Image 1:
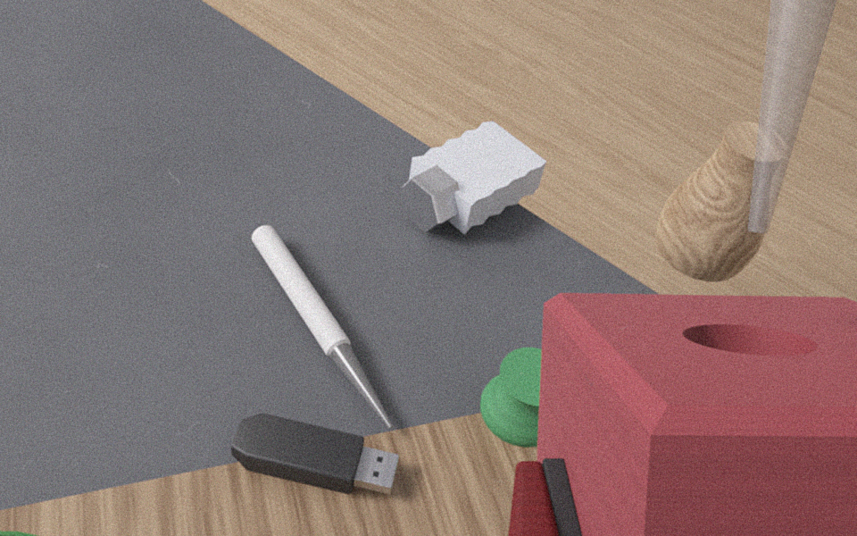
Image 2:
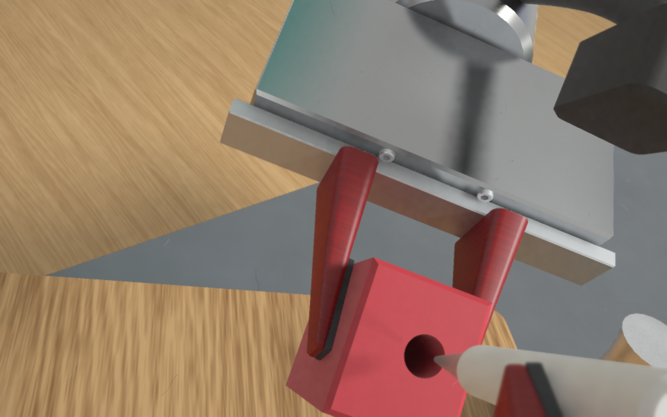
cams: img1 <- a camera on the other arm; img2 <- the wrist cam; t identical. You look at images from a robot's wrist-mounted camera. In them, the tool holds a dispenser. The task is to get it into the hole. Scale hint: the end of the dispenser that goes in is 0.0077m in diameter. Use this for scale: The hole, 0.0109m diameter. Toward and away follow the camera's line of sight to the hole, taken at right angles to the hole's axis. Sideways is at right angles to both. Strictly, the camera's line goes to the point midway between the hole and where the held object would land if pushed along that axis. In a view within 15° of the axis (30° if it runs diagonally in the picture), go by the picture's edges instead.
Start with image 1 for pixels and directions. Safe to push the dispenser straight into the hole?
Not yet. Swing the dispenser's rear end 6° to the left and 5° toward the viewer, pivoting on its tip. Then push it straight in.
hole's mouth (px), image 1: (748, 338)
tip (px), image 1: (757, 232)
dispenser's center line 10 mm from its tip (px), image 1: (781, 113)
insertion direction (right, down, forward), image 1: [-0.02, 0.99, 0.16]
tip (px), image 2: (437, 359)
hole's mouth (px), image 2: (424, 356)
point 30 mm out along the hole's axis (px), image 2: (474, 364)
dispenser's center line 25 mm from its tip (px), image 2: (465, 367)
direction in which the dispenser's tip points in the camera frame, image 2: [-0.07, 0.17, 0.98]
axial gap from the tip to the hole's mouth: 9 mm
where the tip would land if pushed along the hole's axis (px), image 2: (423, 357)
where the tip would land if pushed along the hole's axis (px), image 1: (748, 338)
